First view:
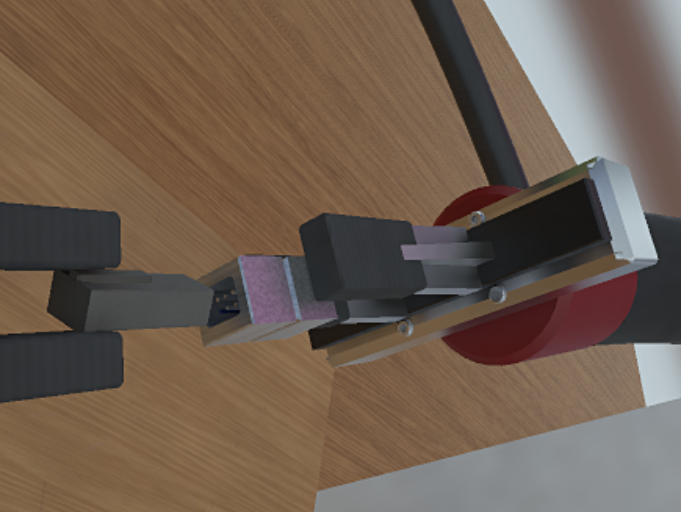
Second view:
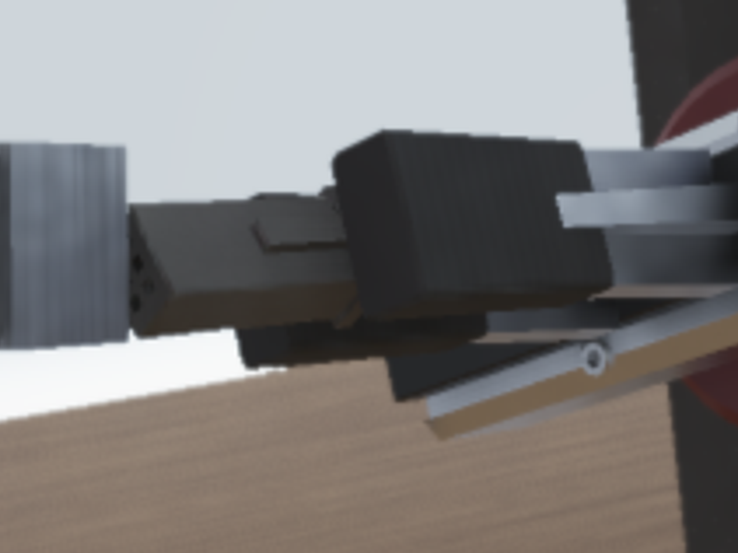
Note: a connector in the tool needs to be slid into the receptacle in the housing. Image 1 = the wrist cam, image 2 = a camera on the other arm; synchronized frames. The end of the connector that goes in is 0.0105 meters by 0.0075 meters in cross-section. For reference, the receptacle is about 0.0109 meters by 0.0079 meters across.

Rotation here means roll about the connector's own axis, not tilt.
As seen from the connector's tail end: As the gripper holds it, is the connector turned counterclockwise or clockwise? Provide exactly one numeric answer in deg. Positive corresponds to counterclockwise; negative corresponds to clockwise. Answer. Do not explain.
-20.0
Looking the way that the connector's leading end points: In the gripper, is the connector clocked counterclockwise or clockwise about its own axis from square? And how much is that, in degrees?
20.0 degrees clockwise
